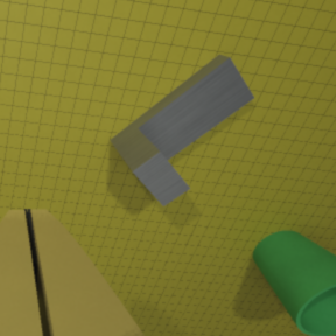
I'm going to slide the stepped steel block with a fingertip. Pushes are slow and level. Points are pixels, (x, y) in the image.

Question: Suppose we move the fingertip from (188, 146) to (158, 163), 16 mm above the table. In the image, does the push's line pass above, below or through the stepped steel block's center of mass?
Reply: Below it

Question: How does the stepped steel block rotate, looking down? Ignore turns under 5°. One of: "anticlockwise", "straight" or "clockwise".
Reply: clockwise
